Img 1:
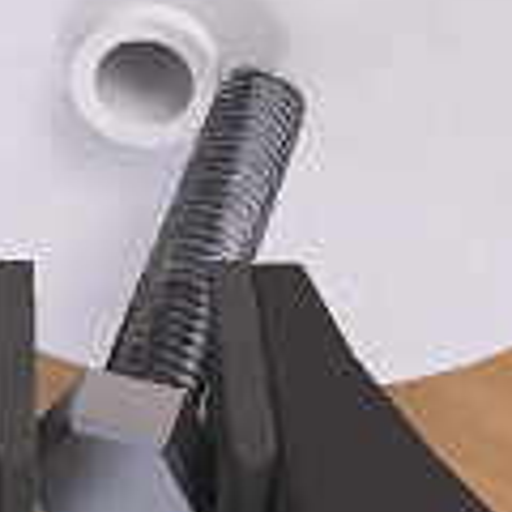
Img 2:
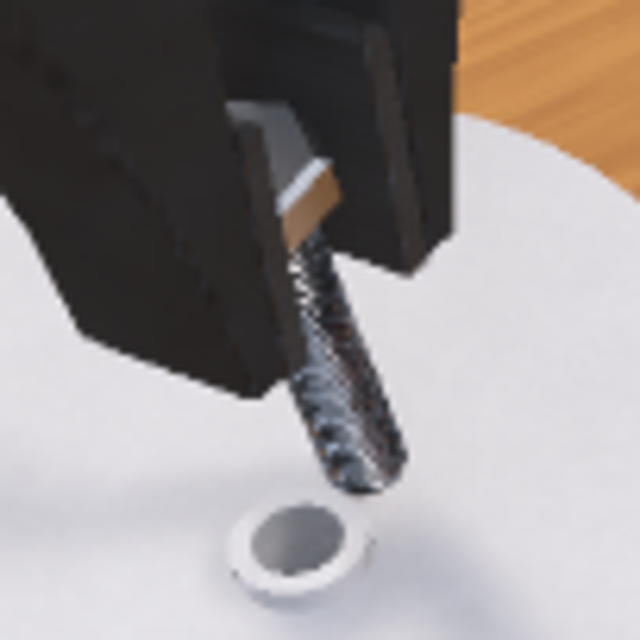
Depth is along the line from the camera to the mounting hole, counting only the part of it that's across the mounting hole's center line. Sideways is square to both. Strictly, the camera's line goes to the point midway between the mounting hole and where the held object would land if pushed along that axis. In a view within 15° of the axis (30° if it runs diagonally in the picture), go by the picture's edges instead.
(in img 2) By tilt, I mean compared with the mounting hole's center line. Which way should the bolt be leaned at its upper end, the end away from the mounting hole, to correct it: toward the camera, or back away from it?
Back away from it
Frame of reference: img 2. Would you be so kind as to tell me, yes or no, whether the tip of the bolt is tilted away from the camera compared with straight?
Yes
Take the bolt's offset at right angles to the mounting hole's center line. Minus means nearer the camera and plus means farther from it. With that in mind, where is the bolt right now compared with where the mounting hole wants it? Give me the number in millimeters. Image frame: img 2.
+4.0 mm
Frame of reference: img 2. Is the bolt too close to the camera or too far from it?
Too far
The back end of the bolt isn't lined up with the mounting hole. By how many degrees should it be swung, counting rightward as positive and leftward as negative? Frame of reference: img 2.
+4°
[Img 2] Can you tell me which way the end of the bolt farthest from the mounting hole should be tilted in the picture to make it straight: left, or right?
Right
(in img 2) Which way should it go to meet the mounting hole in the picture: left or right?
Left
